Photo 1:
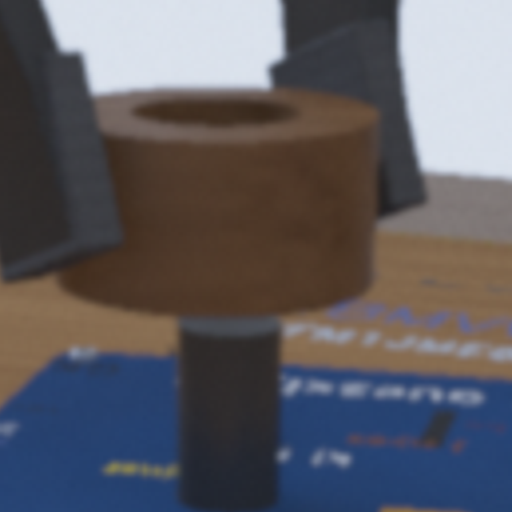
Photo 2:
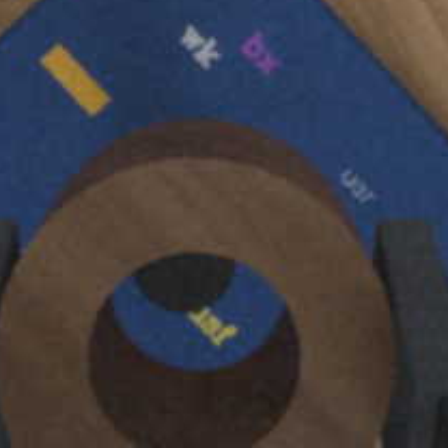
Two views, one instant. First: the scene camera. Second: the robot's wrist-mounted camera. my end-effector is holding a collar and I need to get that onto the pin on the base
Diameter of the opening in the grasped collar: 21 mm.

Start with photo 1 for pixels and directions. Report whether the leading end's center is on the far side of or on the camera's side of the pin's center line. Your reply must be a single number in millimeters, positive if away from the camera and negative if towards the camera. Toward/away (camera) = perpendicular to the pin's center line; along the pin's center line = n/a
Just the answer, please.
-1

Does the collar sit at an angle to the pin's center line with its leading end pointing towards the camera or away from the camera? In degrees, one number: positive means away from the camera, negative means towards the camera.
0
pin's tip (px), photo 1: (230, 322)
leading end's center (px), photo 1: (213, 280)
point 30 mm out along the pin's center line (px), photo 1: (233, 80)
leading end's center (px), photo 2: (198, 282)
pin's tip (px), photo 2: (182, 261)
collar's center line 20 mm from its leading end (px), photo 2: (194, 354)
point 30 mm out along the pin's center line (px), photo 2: (171, 367)
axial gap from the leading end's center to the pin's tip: 5 mm
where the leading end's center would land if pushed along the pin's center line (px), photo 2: (199, 267)
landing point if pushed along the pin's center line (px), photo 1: (213, 323)

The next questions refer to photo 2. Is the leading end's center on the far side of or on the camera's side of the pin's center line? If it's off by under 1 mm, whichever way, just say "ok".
ok

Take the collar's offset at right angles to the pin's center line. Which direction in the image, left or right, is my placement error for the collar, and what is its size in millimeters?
Right, 2 mm

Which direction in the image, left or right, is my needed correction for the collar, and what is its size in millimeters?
Left, 2 mm
